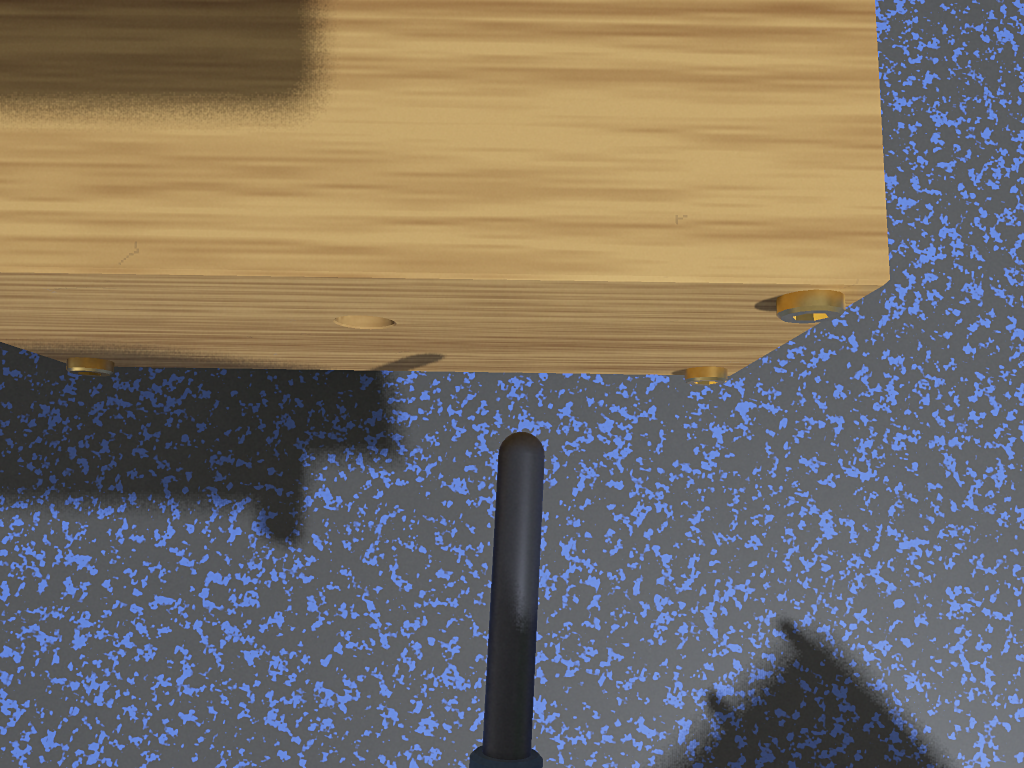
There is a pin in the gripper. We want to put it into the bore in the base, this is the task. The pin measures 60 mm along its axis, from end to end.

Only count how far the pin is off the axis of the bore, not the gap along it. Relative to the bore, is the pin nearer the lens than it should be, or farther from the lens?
Nearer
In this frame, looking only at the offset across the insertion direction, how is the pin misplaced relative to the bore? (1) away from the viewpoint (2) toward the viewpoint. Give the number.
2
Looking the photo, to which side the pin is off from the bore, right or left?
Right
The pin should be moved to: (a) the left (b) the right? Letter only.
a
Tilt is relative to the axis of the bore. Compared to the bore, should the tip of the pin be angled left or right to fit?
Left.
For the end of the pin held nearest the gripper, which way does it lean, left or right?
left
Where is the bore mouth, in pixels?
(364, 322)
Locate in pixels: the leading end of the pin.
(522, 432)
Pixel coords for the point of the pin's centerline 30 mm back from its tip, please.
(508, 707)
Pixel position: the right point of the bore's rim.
(394, 323)
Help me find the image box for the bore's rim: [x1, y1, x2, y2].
[334, 315, 394, 328]
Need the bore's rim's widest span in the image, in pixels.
60 px
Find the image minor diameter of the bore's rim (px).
13 px
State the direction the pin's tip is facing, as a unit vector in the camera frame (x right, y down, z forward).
[0.05, -0.99, 0.15]
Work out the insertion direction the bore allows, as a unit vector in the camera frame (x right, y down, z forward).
[0.01, -0.99, 0.15]
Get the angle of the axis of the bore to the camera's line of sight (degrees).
78°
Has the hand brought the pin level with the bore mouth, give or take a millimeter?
no
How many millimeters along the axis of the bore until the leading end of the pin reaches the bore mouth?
12.6 mm
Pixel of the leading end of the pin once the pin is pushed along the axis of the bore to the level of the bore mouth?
(524, 323)
